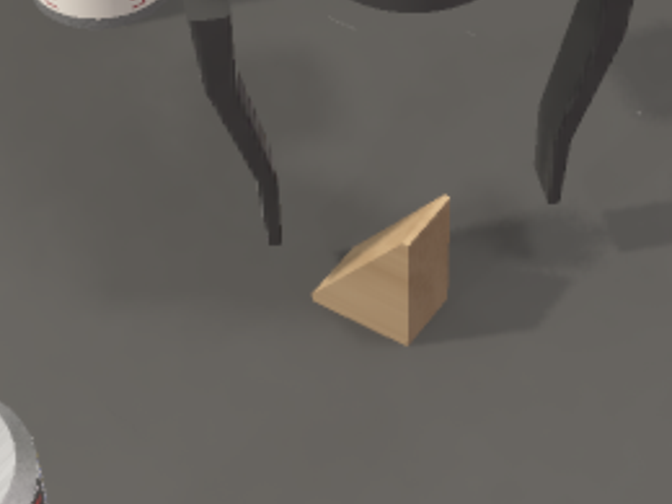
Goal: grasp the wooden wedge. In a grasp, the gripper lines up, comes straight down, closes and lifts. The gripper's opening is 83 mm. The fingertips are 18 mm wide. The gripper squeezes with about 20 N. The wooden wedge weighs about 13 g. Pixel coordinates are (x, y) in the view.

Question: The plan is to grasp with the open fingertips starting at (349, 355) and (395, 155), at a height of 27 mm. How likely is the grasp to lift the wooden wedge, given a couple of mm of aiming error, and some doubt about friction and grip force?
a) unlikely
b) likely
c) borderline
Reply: c
